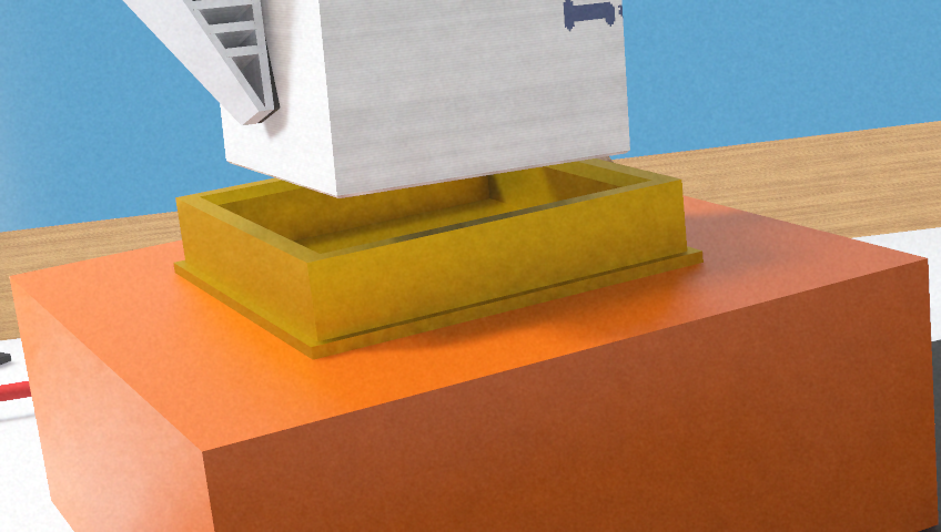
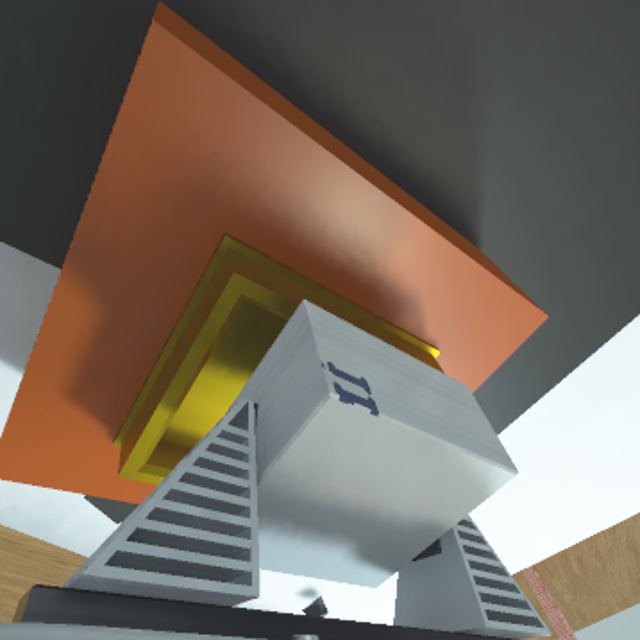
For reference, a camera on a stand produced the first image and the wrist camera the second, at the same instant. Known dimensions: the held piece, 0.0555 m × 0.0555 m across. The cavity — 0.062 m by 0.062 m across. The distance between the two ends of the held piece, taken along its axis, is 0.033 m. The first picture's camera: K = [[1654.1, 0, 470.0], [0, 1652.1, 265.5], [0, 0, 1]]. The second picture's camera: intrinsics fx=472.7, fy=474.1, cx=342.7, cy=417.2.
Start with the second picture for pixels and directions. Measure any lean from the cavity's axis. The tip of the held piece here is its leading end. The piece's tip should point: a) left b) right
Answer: a
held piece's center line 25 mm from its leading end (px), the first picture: [408, 21]
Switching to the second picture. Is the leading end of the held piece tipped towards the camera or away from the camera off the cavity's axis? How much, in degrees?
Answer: away, 1°
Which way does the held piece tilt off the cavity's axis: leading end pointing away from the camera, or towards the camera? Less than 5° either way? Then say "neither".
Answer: neither
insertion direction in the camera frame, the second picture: [-0.25, -0.68, 0.69]
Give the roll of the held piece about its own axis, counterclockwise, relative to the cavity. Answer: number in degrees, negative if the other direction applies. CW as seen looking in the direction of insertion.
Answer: 0
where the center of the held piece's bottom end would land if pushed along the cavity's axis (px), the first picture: [425, 204]
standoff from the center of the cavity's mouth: 8.7 mm
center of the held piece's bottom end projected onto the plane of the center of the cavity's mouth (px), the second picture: [326, 398]
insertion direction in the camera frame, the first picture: [0.11, 0.96, 0.25]
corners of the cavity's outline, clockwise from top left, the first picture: [211, 196], [483, 141], [637, 180], [326, 249]
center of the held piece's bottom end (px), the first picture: [420, 158]
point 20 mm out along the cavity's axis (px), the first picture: [402, 86]
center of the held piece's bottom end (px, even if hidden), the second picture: [333, 418]
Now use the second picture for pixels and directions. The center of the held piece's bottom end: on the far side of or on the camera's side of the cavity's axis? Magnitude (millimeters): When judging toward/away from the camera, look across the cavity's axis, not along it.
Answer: camera's side, 7.0 mm
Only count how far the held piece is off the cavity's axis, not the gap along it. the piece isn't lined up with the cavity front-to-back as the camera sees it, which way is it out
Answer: forward, toward the camera
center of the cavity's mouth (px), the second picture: [287, 427]
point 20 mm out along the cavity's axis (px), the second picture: [299, 477]
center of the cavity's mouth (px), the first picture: [415, 188]
